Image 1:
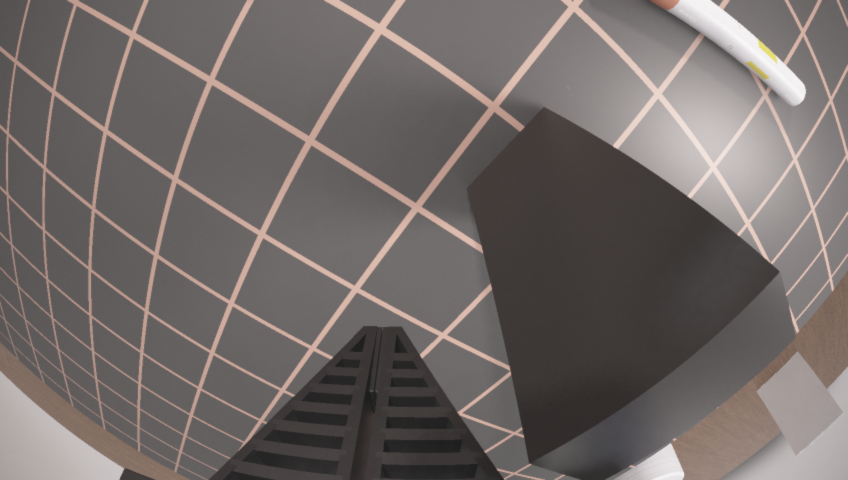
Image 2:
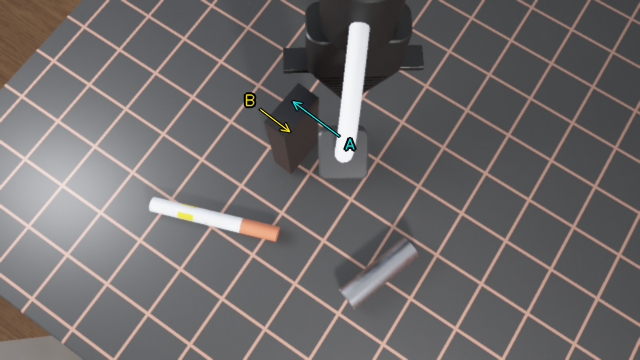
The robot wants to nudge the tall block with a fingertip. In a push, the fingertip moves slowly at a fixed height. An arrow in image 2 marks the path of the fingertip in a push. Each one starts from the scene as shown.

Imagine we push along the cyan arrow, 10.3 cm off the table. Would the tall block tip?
Yes.

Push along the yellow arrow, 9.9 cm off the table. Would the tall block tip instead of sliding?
Yes

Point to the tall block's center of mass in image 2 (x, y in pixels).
(294, 133)
